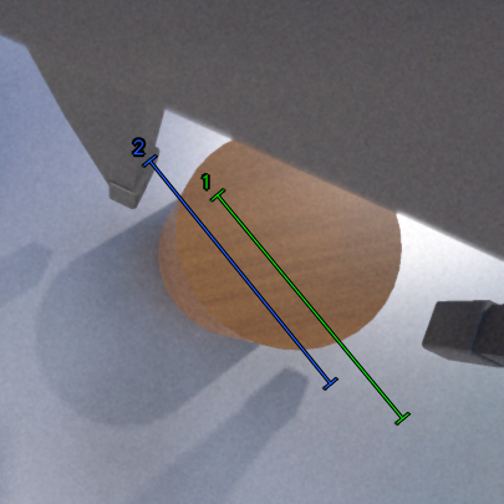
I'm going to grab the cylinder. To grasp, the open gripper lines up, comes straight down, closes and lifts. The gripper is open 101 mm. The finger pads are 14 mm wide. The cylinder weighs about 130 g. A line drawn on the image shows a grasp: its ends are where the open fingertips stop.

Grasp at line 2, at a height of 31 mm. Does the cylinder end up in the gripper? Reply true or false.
true
